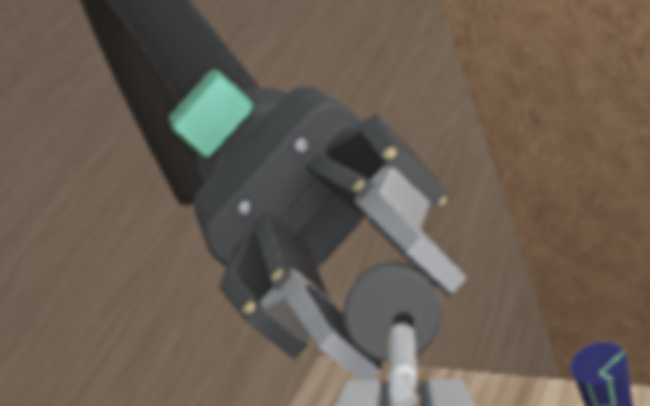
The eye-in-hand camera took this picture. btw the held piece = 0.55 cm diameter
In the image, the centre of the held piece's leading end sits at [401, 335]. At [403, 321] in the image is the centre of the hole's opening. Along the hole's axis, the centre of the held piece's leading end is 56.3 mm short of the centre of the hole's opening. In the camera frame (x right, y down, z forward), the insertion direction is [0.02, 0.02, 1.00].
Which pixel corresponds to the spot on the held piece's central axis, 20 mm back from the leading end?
[402, 366]
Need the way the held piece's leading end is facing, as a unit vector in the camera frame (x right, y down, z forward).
[0.02, -0.15, 0.99]
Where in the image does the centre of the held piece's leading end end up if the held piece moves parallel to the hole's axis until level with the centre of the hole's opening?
[401, 307]
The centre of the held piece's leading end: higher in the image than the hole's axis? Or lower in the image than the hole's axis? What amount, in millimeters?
Higher, 3.9 mm
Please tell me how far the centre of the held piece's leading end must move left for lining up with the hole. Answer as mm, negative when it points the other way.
-0.5
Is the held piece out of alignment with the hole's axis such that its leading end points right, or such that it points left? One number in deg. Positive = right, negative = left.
-0.4
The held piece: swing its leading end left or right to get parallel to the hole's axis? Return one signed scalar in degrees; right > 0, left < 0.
0.4
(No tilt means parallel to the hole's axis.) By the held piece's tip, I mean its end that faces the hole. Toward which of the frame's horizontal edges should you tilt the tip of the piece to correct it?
Toward the bottom edge
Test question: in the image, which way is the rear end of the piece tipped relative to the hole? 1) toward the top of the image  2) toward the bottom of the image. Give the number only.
2
